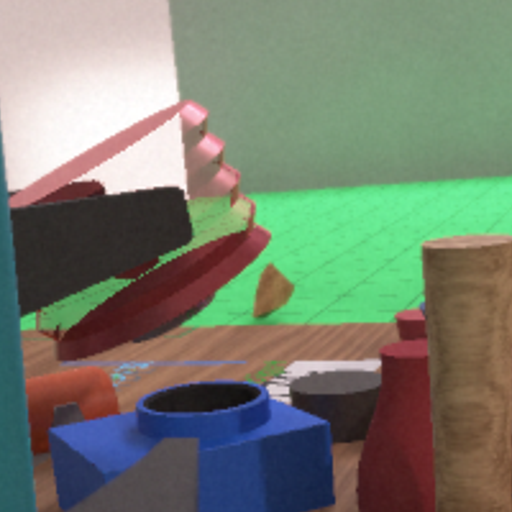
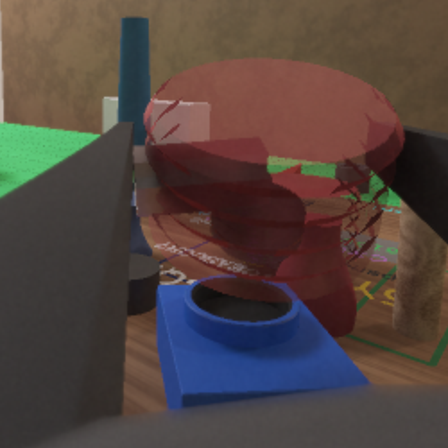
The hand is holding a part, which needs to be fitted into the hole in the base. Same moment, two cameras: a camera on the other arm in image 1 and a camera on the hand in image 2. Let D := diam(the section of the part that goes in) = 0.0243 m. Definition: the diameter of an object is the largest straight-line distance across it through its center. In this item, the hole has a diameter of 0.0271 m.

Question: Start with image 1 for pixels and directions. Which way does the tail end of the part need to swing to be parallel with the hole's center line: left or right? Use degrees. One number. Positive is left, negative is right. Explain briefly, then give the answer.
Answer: Tip at [173, 316]
30 mm back along its center line: [108, 201]
If it were straight, that would be at [158, 184]
The difference has a component of 52.0 px left
At about 4.44 px/mm, that's 52.0 / 4.44 = 11.7 mm
Its tail end leans asin(11.7 / 30) = 23° that way, so its tip points right
Final answer: -23

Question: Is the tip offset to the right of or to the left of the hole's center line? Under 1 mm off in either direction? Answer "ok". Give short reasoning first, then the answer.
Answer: Tip at [173, 316], hole at [202, 397]
Gap along the axis ≈ 21.2 mm
Pushed straight in, it lands at [182, 403]
Its miss has a component of 20.0 px left
Scale that way ≈ 4.13 px/mm
Offset = 20.0 / 4.13 = 4.8 mm
Final answer: Left

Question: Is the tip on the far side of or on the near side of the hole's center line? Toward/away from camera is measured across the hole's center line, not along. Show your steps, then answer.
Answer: Image 1: tip at [173, 316], hole at [202, 397]
Image 2: tip at [255, 233], hole at [240, 297]
Let g be the gap along the axis, d the offset away from image 1's camera, and s the offset to the right in image 1
s ≈ -4.9 mm
In image 1 it looks 19.6 mm out along the axis: 0.97 g + 0.25 d = 19.6
In image 2 it looks 3.2 mm across the axis (right is positive): -1.0 d + 0.1 s = 3.2
Solving: g = 21.2 mm, d = -3.7 mm
Final answer: Near side

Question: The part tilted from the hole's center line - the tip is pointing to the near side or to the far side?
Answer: Far side
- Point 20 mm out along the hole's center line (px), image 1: [193, 316]
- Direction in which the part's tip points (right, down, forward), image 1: [0.48, 0.80, 0.37]
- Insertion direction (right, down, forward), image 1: [0.10, 0.94, 0.32]
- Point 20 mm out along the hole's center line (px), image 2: [243, 230]
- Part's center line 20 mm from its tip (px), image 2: [261, 172]
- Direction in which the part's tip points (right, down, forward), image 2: [0.04, 0.85, 0.52]
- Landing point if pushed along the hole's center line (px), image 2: [252, 306]

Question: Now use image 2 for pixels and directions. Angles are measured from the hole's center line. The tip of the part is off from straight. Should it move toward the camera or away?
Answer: toward

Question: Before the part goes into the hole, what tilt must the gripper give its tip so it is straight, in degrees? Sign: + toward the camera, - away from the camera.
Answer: +23°

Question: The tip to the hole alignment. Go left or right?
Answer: Left

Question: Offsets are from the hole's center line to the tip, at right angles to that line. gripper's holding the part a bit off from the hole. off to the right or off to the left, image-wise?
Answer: to the right
